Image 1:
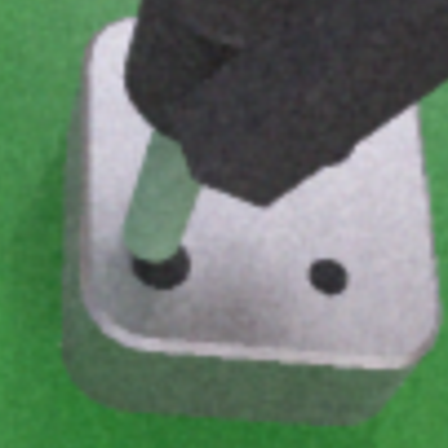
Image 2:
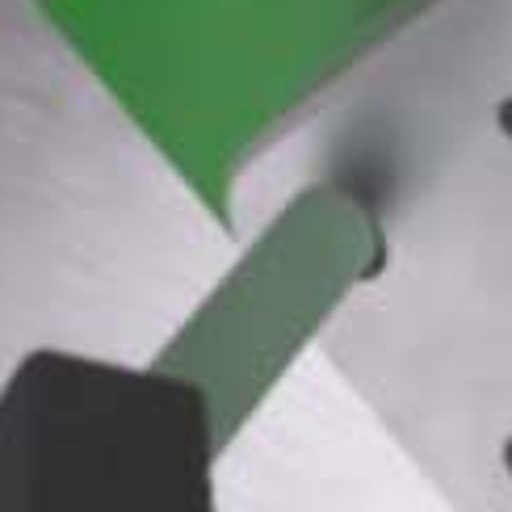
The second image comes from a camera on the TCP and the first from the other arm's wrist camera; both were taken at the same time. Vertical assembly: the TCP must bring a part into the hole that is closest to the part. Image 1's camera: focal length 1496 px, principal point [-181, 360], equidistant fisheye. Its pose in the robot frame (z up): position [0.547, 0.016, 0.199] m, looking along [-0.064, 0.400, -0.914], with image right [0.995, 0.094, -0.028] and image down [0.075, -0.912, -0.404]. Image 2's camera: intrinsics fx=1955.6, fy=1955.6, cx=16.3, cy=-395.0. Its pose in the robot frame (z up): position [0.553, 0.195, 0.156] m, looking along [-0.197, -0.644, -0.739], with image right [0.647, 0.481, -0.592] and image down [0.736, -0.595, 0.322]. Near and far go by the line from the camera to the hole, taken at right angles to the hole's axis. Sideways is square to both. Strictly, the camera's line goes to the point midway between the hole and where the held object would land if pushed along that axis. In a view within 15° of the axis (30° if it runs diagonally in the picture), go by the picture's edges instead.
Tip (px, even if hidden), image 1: [150, 238]
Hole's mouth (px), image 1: [160, 262]
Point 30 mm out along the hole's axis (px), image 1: [216, 111]
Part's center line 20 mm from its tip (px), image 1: [185, 136]
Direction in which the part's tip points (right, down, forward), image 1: [0.02, 0.43, 0.90]
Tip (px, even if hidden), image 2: [338, 221]
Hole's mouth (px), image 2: [343, 238]
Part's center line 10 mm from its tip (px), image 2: [267, 307]
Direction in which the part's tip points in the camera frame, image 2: [0.58, -0.31, 0.76]
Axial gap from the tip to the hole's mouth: 1.4 mm
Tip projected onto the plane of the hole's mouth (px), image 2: [347, 210]
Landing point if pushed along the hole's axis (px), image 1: [148, 244]
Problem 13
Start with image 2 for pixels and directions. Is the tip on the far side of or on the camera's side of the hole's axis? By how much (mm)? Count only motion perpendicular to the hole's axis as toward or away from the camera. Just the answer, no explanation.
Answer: Camera's side, 2.4 mm
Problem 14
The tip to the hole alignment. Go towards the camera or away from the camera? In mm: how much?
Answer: Away, 2.4 mm
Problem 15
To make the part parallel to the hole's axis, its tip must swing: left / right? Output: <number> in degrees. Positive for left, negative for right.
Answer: -0.6
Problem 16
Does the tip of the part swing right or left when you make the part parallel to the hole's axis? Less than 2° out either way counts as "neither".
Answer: neither
